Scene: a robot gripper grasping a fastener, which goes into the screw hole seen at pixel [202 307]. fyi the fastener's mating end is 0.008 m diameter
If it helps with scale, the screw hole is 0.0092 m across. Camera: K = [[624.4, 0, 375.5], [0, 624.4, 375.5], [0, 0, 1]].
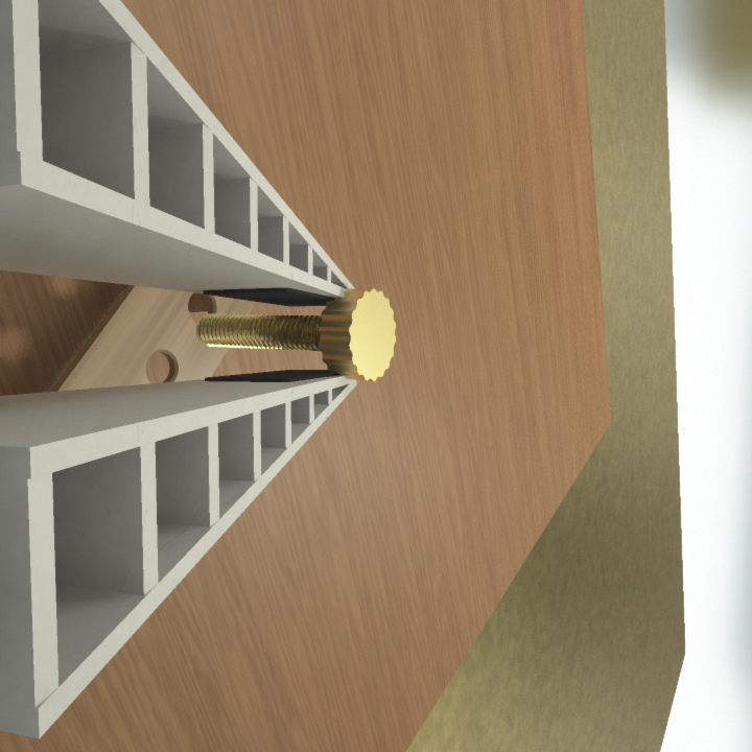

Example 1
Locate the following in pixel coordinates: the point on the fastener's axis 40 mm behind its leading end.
[343, 334]
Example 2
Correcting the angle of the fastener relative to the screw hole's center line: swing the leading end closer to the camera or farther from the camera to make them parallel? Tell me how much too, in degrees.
Farther, 5.4°
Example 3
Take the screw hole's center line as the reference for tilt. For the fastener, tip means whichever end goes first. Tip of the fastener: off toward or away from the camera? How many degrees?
Toward, 5.4°
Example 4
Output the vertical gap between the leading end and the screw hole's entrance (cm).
2.4 cm
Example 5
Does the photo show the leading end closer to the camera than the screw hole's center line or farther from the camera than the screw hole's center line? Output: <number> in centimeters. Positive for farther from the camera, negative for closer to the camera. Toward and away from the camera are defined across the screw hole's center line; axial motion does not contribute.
-1.8
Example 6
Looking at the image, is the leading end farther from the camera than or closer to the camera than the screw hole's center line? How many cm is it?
Closer, 1.8 cm
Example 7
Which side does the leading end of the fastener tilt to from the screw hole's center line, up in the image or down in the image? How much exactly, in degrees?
Up, 1.6°
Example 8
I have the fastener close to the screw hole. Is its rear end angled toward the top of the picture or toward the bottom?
Bottom
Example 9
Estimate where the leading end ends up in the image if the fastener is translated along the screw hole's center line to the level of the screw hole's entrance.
[148, 330]
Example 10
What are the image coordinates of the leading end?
[207, 329]
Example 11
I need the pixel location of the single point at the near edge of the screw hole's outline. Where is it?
[189, 307]
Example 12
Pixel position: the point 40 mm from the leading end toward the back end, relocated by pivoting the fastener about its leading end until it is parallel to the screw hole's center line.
[333, 329]
